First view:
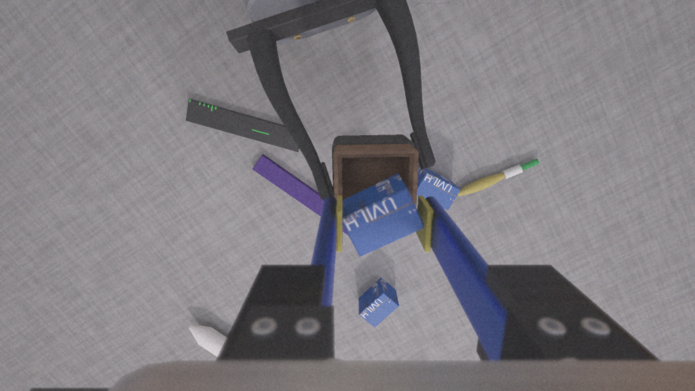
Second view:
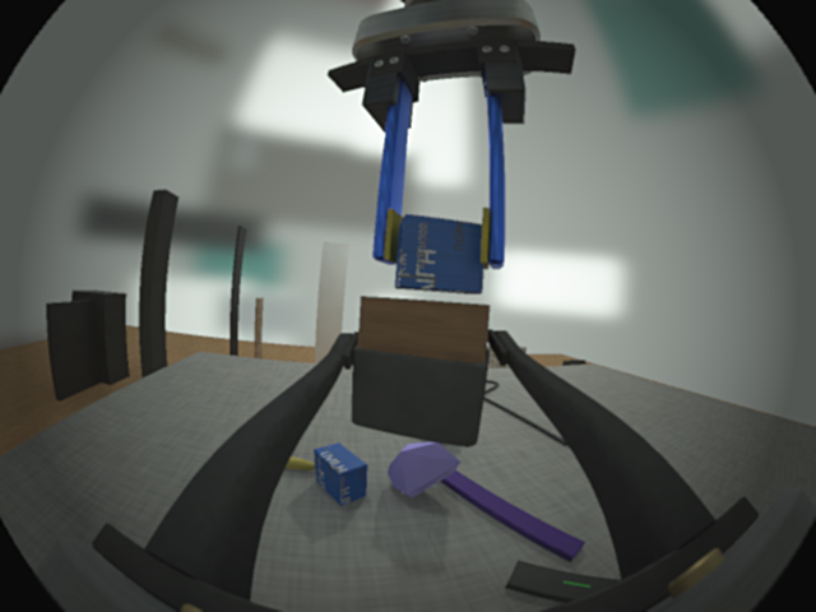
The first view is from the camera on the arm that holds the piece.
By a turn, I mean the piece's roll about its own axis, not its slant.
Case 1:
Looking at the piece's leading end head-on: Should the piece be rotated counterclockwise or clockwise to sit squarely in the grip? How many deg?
Counterclockwise, 27 degrees

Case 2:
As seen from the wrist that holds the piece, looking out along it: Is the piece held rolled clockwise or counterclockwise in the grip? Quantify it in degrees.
Counterclockwise, 27 degrees
